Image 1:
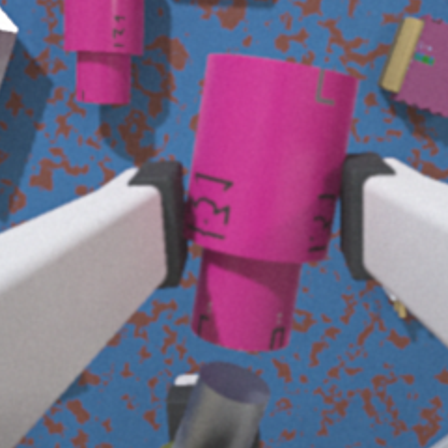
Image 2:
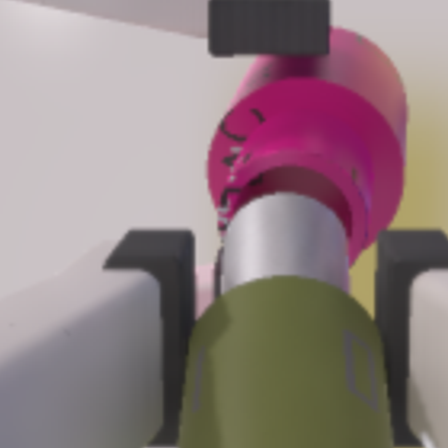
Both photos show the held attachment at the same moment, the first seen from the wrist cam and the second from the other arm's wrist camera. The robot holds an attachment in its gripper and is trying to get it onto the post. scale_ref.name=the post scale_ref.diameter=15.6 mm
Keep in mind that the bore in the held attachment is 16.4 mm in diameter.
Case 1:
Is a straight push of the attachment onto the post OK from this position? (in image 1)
No. Tilt the attachment's rear end 10.4° right and 4.8° towards the camera, pivoting on its leading end. Shift the attachment 2.6 mm right and 0.6 mm towards the camera. Then push it straight on.
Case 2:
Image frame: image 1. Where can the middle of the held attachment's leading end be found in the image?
(239, 333)
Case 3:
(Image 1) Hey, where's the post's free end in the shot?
(235, 381)
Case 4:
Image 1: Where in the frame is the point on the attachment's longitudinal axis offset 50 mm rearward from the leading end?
(279, 91)
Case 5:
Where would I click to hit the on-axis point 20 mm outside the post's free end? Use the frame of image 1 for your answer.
(267, 295)
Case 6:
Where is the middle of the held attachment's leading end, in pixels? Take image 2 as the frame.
(292, 222)
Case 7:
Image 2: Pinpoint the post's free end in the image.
(285, 247)
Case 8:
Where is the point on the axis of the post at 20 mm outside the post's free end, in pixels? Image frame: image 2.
(285, 170)
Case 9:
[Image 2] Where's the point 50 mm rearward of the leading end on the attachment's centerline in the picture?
(320, 117)
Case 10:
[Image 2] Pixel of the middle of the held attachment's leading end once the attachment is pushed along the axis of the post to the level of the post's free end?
(292, 263)
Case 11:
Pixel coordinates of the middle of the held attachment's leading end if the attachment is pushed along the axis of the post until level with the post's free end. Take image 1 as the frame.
(224, 376)
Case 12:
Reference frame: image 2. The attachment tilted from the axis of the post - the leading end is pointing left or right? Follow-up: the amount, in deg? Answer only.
Left, 6.0°
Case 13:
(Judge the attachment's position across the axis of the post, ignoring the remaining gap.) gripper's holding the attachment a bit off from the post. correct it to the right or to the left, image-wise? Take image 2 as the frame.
to the left
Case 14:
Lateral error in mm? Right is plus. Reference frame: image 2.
0.9 mm
